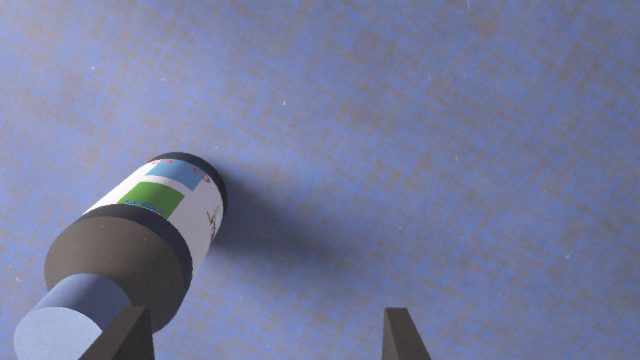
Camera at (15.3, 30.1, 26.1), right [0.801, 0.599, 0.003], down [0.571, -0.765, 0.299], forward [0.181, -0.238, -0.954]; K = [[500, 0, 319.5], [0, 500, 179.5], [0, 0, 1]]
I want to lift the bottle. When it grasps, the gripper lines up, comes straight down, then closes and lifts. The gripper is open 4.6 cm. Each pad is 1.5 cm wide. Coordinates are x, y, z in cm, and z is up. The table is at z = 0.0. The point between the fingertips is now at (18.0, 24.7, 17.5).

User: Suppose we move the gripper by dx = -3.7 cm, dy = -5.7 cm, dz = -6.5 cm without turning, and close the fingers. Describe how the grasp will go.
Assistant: It's held firmly, and lifts cleanly.

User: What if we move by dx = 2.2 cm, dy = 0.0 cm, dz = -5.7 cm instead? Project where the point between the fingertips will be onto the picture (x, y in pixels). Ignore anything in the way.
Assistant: (341, 264)

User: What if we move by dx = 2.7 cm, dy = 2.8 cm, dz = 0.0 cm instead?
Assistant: (462, 305)

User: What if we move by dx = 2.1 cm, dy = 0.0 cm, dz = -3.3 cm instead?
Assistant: (342, 300)

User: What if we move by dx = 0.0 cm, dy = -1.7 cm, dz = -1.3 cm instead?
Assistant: (229, 353)

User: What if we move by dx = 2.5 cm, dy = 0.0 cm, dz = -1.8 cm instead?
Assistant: (358, 344)

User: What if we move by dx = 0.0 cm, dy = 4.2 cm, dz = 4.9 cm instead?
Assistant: (494, 338)

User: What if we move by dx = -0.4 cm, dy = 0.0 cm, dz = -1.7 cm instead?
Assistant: (262, 283)
